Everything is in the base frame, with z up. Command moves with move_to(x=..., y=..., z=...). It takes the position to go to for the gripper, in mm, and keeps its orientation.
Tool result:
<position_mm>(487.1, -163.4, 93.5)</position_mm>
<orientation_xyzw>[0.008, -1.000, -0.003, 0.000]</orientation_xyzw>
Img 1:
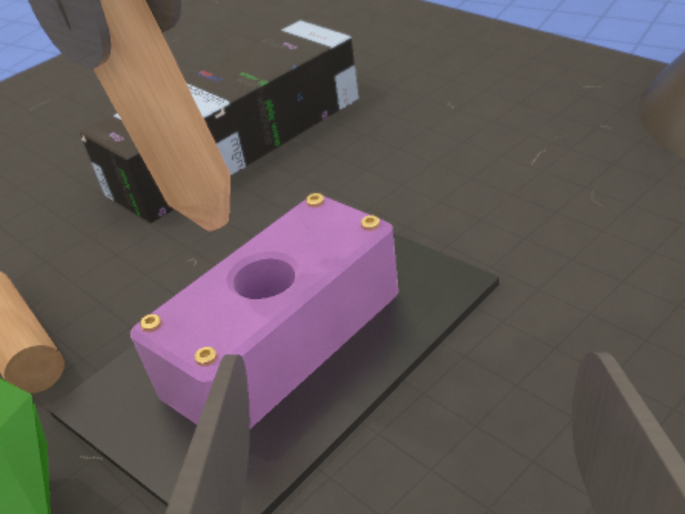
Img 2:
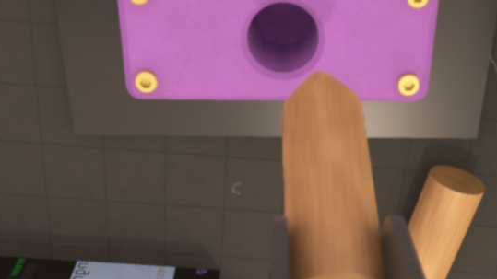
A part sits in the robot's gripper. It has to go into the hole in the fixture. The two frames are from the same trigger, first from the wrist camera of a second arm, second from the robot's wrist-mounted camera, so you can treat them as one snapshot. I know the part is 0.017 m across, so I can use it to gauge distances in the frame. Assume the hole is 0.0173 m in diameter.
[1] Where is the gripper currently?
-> (487.1, -163.4, 93.5)
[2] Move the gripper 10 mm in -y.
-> move_to(x=487.1, y=-173.4, z=93.5)
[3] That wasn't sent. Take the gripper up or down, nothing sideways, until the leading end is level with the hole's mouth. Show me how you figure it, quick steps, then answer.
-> Now at (487.1, -163.4, 93.5)
Move by (0.0, 0.0, -20.9)
x: 487.1 + 0.0 = 487.1
y: -163.4 + 0.0 = -163.4
z: 93.5 - 20.9 = 72.6
Answer: move_to(x=487.1, y=-163.4, z=72.6)
